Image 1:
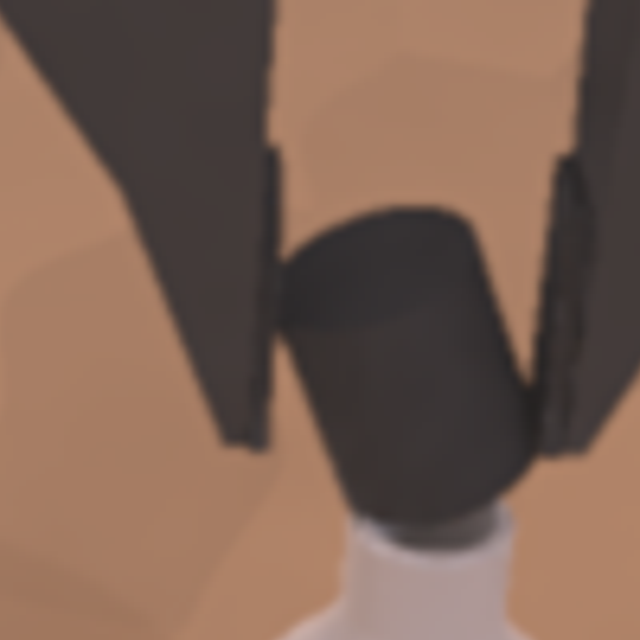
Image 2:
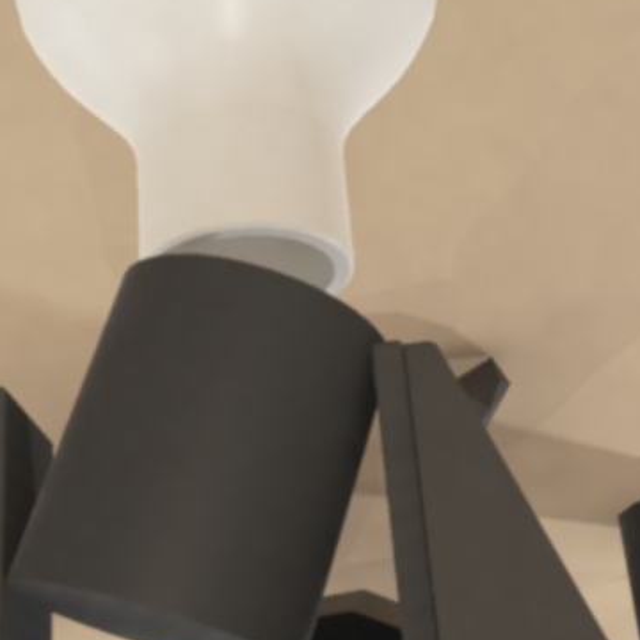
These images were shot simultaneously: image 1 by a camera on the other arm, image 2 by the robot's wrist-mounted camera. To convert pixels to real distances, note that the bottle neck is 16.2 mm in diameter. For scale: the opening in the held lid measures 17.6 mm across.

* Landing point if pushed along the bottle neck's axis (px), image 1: [437, 502]
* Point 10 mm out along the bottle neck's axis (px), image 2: [256, 399]
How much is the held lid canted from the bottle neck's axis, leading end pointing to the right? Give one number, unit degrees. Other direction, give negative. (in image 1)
21
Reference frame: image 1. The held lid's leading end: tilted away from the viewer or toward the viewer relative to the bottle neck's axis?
Away
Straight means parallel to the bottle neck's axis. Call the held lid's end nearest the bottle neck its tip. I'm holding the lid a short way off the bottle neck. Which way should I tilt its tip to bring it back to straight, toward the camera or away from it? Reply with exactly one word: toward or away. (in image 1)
toward
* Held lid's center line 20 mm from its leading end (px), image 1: [382, 294]
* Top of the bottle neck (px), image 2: [248, 277]
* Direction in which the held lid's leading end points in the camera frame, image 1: [0.25, 0.82, 0.52]
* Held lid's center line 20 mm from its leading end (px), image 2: [170, 582]
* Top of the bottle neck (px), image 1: [431, 514]
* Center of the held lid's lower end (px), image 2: [258, 320]
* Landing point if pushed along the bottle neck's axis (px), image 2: [254, 264]
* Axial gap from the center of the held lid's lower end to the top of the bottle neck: 5 mm
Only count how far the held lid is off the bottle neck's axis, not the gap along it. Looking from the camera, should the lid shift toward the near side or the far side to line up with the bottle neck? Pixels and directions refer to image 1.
Near side
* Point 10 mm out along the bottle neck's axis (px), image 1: [440, 428]
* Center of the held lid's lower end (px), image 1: [441, 463]
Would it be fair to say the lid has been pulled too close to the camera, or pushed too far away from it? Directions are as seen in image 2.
pulled
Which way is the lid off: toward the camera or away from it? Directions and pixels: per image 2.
Toward the camera, 2 mm.
